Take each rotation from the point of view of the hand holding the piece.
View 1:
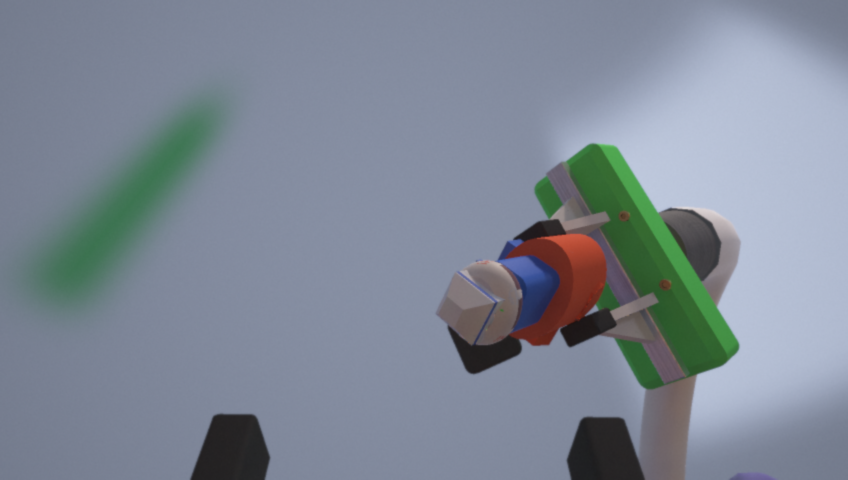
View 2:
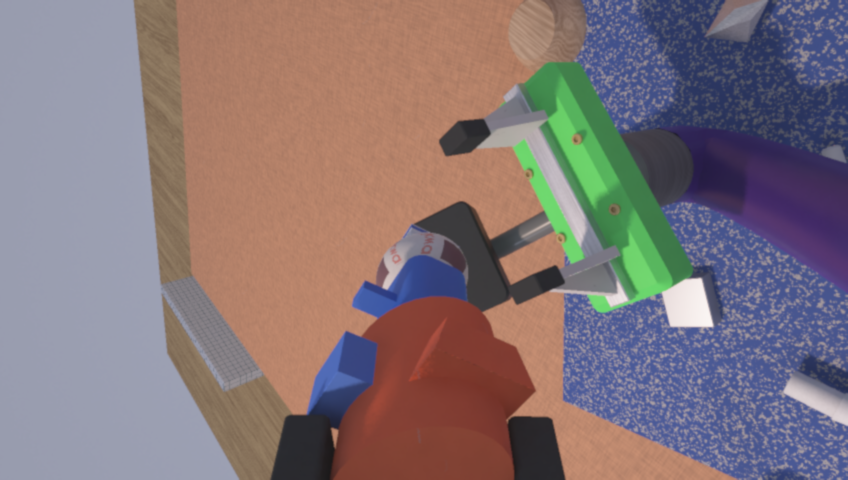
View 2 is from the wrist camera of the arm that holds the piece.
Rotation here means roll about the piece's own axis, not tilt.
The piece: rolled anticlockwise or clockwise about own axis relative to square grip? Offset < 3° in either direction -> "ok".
clockwise
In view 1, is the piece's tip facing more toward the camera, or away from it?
toward
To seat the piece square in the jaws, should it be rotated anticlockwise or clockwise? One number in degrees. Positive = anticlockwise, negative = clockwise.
29
